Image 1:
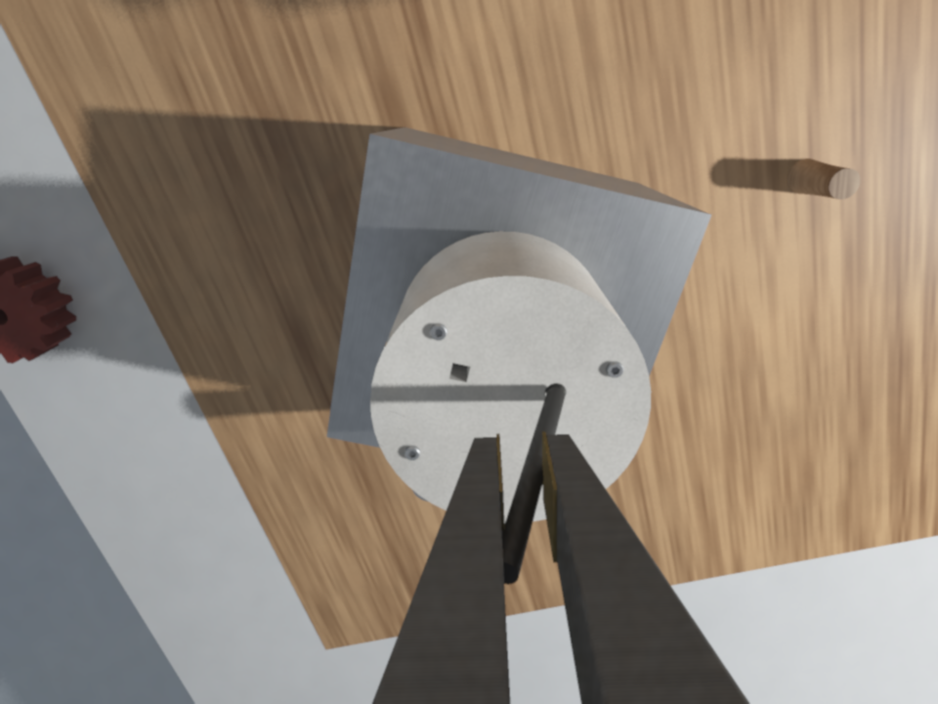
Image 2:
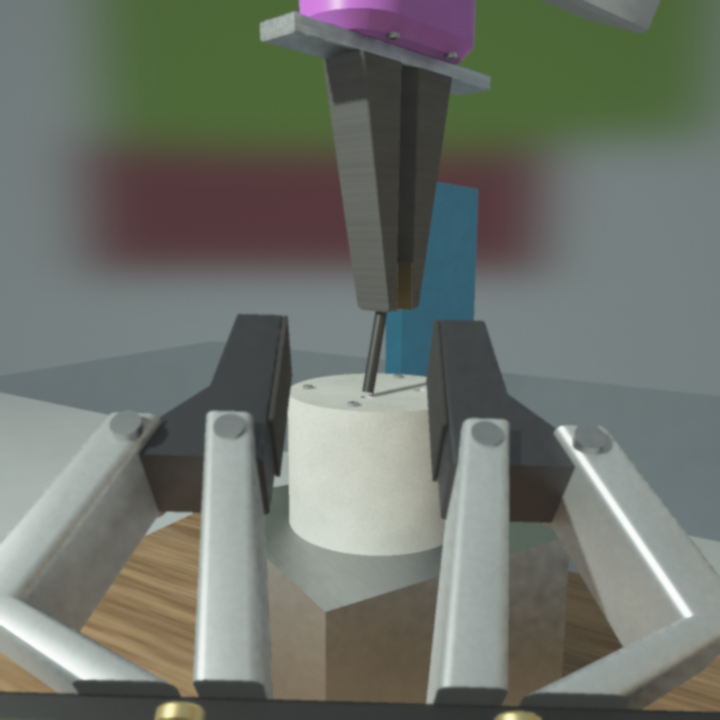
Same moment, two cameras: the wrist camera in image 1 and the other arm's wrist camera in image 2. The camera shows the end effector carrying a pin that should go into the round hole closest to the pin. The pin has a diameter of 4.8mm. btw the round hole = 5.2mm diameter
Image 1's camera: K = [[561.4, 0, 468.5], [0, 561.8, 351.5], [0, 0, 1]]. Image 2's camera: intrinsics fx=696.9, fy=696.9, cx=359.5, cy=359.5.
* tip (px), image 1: (555, 395)
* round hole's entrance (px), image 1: (555, 392)
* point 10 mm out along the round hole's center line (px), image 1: (560, 411)
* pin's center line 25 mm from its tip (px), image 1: (540, 449)
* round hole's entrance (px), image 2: (367, 396)
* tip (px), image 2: (367, 392)
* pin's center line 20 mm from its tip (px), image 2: (376, 342)
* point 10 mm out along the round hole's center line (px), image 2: (367, 371)
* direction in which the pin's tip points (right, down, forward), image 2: [-0.17, 0.99, -0.03]
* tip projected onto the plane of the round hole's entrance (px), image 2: (367, 396)
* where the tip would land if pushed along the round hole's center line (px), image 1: (554, 392)

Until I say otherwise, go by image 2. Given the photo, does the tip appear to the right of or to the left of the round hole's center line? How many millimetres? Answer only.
0 mm
